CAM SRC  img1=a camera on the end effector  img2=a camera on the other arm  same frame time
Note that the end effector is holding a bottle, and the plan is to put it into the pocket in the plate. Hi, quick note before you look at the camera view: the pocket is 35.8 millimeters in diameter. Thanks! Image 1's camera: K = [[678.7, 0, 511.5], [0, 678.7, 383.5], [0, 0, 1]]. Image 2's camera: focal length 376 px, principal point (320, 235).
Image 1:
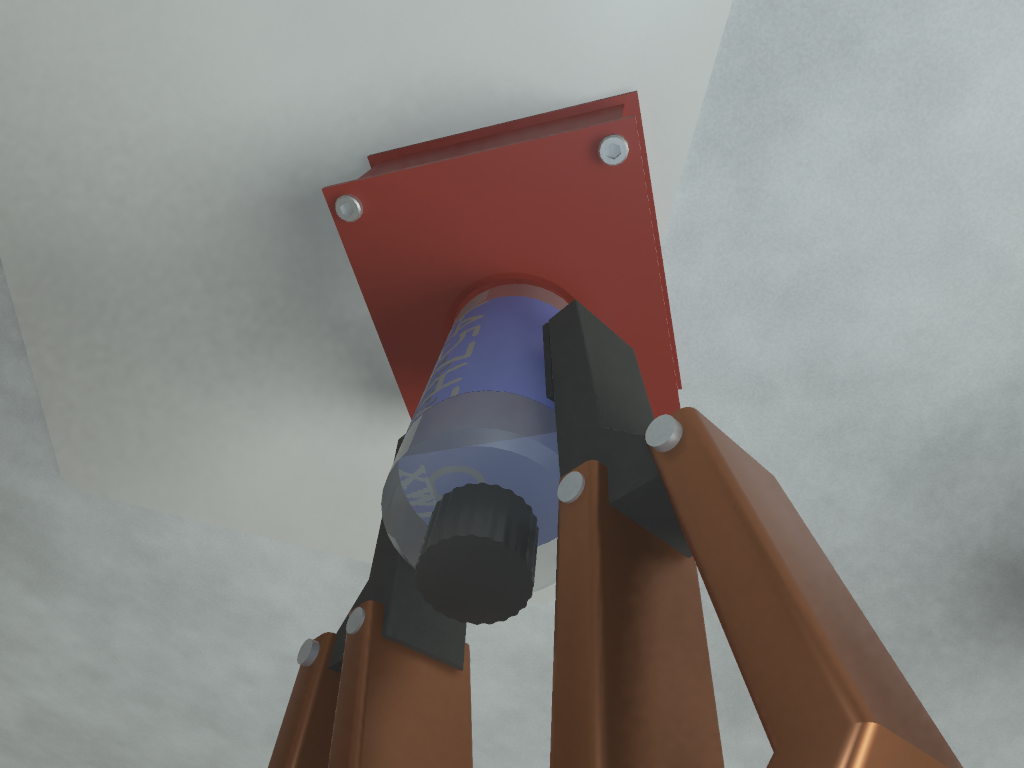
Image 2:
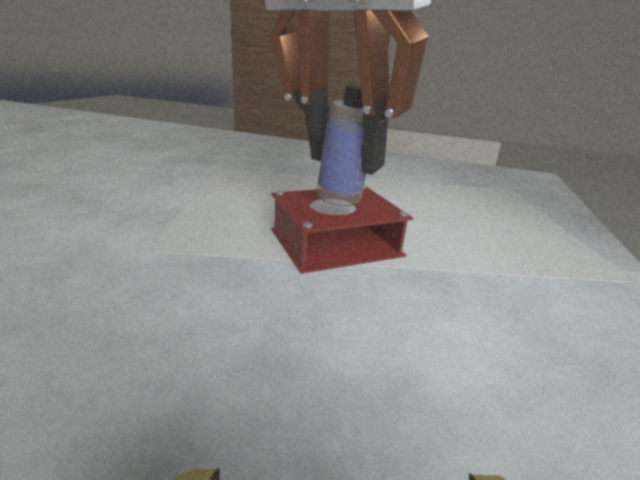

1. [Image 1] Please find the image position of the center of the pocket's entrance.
(517, 344)

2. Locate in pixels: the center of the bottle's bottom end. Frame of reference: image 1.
(519, 347)

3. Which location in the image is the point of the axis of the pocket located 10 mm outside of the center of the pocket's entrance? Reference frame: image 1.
(511, 364)

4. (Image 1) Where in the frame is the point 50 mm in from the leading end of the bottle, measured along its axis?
(497, 462)

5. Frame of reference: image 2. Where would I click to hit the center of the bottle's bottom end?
(338, 197)

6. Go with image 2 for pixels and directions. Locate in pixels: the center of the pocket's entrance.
(333, 204)

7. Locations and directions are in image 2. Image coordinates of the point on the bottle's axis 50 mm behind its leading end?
(350, 132)

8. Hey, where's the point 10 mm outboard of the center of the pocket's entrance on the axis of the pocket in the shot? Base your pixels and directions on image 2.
(334, 192)

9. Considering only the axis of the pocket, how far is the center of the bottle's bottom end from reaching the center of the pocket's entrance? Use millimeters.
7 mm

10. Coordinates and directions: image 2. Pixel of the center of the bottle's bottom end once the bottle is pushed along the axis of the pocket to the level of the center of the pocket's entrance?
(337, 205)

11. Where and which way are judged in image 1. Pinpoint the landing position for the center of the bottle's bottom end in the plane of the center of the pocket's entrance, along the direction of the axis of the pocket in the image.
(523, 334)

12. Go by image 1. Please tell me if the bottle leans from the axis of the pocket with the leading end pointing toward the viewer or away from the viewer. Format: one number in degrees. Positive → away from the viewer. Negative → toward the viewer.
5.3

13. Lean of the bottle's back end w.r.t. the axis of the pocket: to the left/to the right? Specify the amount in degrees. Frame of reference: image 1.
Right, 3.0 degrees

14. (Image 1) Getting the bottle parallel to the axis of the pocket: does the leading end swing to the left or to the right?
Right

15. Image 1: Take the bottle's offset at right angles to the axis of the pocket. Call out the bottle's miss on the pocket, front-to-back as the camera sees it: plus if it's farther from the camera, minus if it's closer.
-3 mm

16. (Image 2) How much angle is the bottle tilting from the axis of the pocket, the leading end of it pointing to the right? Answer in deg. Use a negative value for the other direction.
-5.1

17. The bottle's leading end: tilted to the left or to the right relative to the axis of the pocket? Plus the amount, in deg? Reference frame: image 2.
Left, 5.1 degrees
